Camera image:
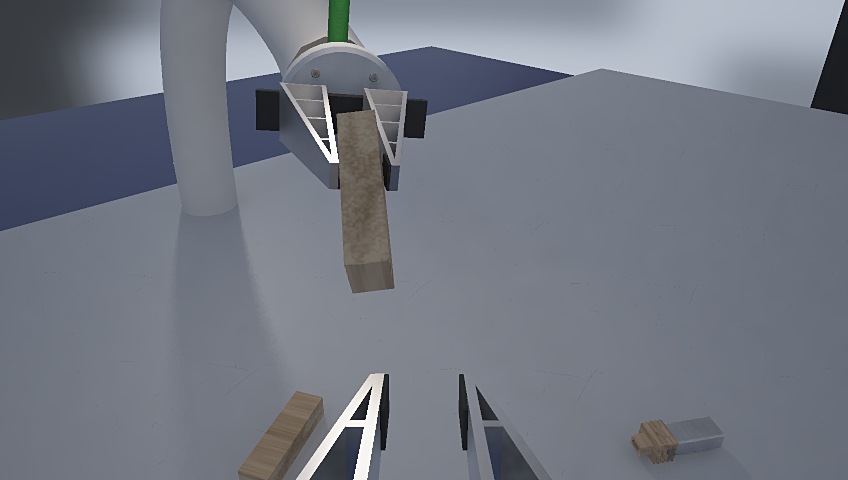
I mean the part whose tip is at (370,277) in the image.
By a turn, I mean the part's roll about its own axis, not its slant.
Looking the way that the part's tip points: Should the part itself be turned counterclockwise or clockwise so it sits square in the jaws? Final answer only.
counterclockwise
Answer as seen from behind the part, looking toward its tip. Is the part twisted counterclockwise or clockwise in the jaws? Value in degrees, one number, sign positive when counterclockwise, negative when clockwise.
-14
